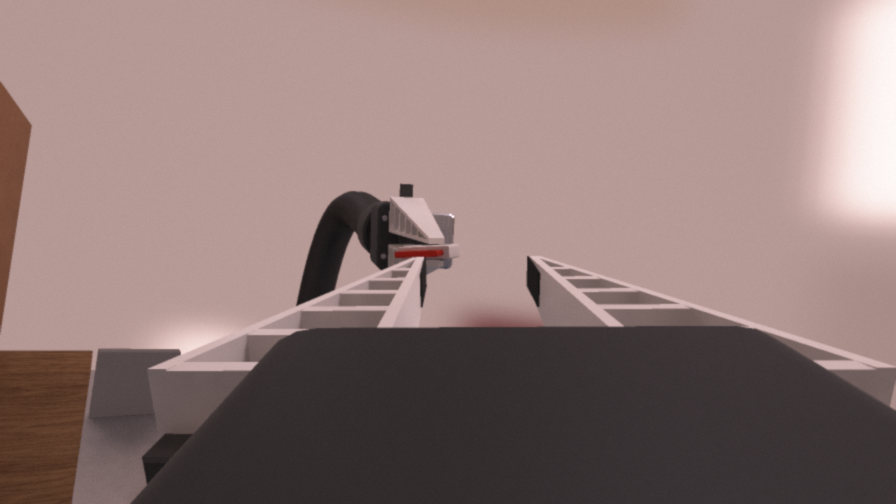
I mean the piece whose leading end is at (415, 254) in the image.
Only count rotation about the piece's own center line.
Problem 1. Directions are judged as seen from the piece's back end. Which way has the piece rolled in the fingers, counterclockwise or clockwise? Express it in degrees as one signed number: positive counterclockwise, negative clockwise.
-7
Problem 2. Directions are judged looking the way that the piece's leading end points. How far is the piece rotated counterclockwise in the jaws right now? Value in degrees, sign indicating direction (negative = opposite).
-7
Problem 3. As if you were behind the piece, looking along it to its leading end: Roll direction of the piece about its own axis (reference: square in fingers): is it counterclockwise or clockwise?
Clockwise
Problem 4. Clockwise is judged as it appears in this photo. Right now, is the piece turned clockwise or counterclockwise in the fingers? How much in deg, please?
Counterclockwise, 7°
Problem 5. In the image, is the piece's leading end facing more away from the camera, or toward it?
Toward
